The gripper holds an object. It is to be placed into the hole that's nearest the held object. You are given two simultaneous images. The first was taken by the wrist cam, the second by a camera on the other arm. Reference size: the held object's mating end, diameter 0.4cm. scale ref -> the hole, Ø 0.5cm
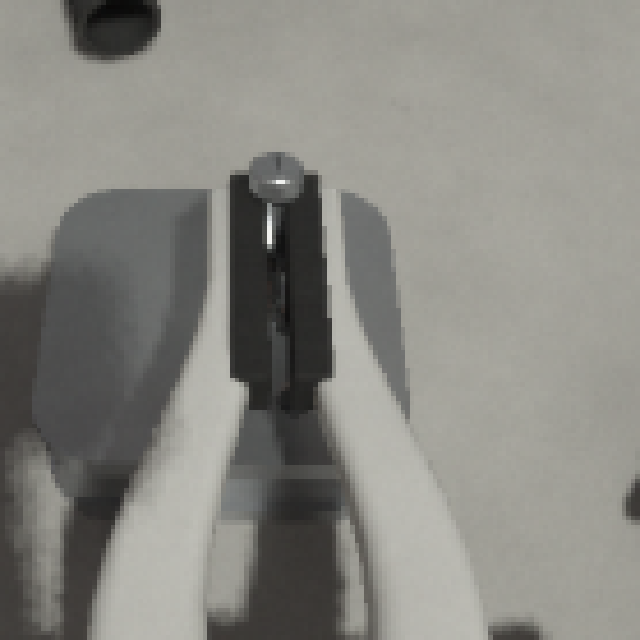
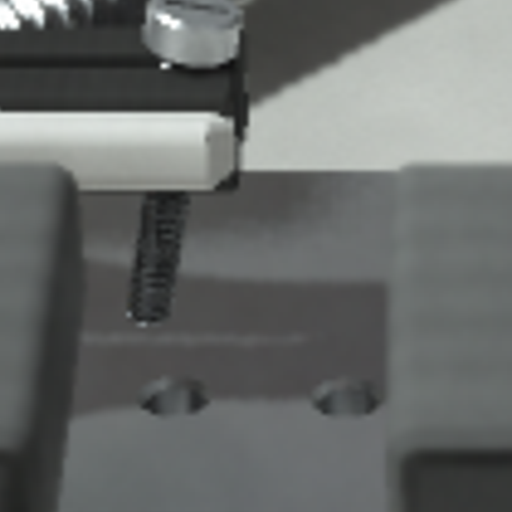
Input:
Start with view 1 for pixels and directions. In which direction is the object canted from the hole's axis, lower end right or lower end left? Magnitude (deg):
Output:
right, 1 degree
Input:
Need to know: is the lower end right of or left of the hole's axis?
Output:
left
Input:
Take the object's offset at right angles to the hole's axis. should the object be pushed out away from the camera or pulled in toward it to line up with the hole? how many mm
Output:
pushed out away from the camera, 3 mm
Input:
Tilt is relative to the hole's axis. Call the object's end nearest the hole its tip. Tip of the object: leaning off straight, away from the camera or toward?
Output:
Toward
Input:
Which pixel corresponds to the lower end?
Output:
(270, 312)
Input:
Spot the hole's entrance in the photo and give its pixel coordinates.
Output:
(291, 321)
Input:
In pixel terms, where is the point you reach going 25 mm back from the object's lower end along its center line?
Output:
(275, 189)
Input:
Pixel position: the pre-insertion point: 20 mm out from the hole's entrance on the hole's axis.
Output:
(298, 246)
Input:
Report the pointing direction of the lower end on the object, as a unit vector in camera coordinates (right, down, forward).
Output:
[0.00, 0.84, 0.54]
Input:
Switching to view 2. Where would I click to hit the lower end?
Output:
(148, 314)
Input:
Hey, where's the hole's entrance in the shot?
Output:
(174, 396)
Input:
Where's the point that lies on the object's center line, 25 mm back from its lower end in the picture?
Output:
(188, 51)
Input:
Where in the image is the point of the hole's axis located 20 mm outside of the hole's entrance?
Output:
(162, 187)
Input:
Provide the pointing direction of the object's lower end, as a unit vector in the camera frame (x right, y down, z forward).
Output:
[-0.17, 0.86, 0.48]
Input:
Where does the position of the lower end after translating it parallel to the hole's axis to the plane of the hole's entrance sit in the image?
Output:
(151, 373)
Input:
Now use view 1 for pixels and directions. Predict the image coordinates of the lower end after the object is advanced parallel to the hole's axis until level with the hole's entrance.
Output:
(269, 333)
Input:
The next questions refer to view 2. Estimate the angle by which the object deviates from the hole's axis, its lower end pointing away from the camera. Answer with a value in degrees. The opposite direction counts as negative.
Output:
+1
